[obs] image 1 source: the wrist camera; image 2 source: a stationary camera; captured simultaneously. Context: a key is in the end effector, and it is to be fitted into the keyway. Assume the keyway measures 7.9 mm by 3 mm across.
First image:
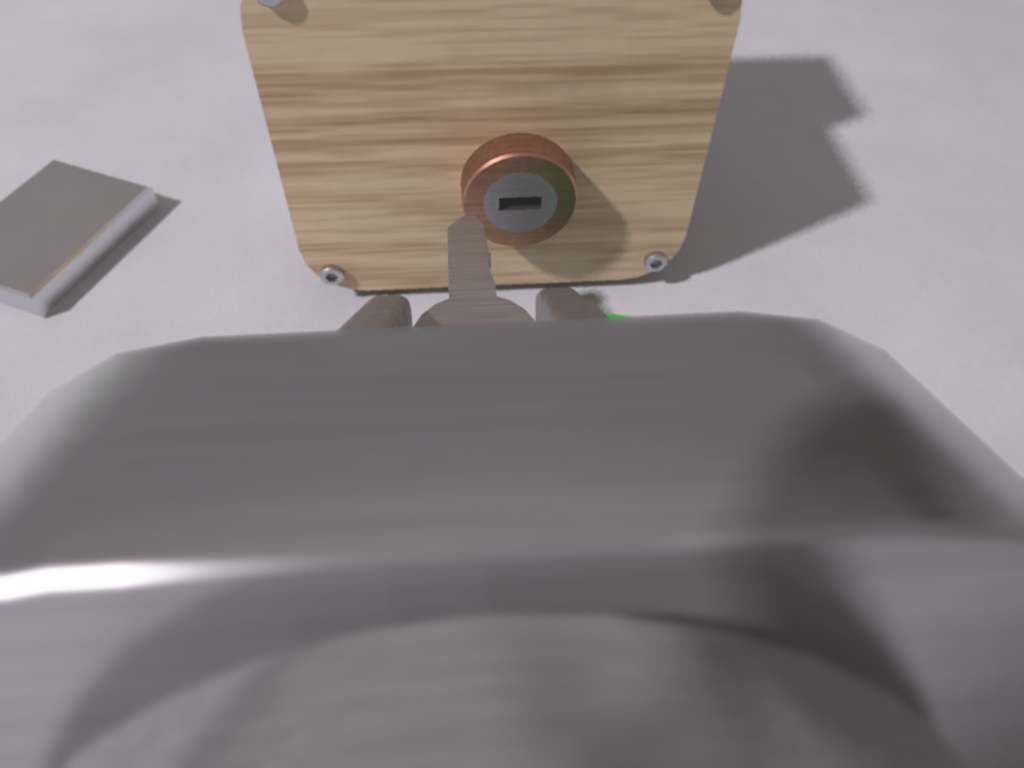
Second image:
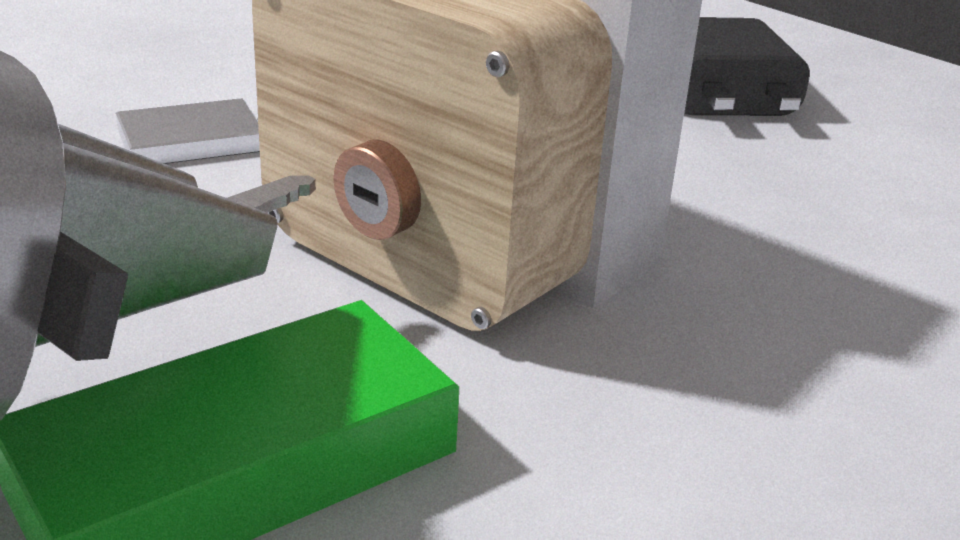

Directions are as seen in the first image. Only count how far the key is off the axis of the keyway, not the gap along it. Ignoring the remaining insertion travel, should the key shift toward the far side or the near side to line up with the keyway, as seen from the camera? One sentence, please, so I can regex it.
It should shift toward the far side.

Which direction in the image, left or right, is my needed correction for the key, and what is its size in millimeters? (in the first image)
Right, 9.5 mm

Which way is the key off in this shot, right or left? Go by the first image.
It's off to the left.

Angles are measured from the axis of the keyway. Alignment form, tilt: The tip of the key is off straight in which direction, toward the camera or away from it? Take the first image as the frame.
The tip is off straight by 2° away from the camera.

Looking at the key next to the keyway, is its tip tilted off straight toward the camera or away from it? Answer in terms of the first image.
Its tip is tilted off away from the camera.
